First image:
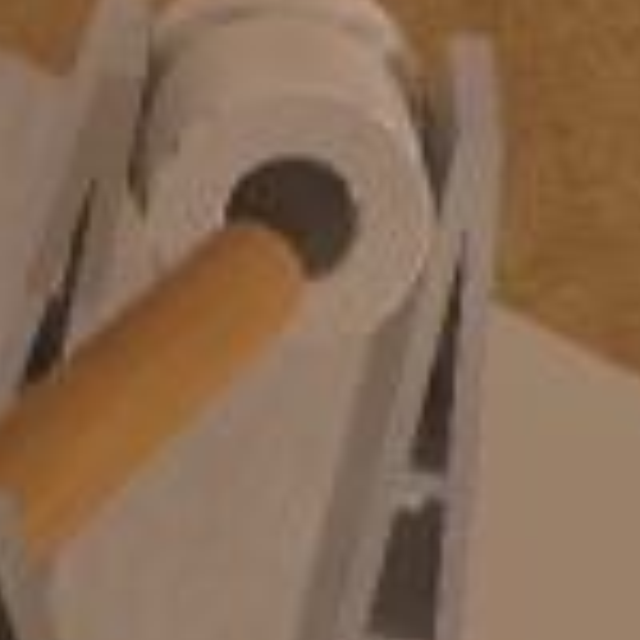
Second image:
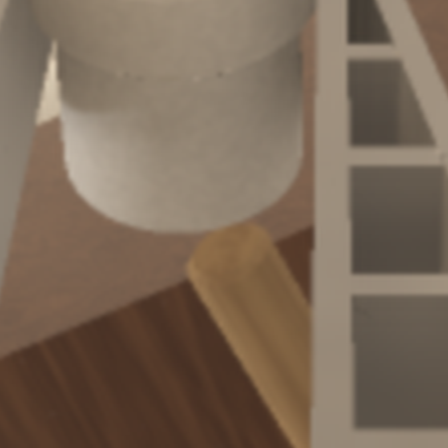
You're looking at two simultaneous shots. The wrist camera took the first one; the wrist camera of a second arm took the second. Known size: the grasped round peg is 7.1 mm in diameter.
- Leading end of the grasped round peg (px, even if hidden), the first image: [253, 274]
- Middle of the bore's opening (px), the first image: [290, 221]
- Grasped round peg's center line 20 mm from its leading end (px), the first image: [126, 390]
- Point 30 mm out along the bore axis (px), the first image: [321, 402]
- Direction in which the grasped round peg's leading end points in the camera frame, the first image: [0.38, -0.34, 0.86]
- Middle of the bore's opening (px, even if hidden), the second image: [184, 153]
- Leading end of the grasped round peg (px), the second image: [224, 249]
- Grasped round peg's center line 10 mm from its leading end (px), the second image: [275, 334]
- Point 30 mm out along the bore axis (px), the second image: [199, 410]
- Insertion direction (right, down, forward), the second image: [0.00, -0.85, -0.53]
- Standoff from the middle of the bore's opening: 9.9 mm
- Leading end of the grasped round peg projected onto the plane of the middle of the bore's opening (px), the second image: [220, 157]
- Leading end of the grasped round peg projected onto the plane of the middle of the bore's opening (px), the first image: [246, 219]

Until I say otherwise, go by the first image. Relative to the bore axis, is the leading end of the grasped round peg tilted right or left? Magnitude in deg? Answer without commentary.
23 degrees right

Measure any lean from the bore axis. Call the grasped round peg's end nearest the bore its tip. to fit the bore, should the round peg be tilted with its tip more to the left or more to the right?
left

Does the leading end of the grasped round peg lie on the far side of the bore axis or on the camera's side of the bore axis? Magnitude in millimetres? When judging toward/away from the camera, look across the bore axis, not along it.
0.6 mm to the camera's side

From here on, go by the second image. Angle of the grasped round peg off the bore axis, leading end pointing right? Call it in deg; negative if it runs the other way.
-22

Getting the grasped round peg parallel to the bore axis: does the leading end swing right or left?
Right

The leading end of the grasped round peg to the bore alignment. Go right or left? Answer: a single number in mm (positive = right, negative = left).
-2.8
